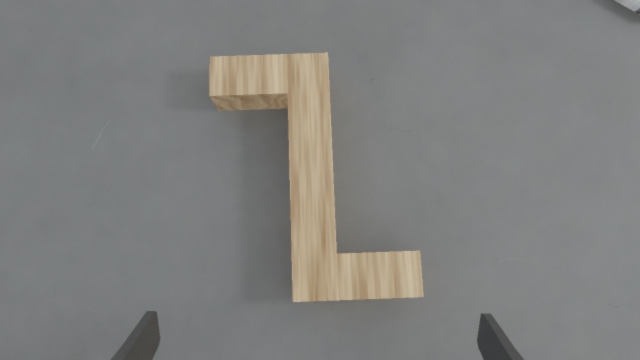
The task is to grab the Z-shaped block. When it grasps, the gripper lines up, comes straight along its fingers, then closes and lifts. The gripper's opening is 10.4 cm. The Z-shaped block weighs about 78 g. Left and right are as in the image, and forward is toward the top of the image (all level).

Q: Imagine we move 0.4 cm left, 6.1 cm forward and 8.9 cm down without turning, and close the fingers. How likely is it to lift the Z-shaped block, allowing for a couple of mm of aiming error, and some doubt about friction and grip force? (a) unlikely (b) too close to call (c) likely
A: c
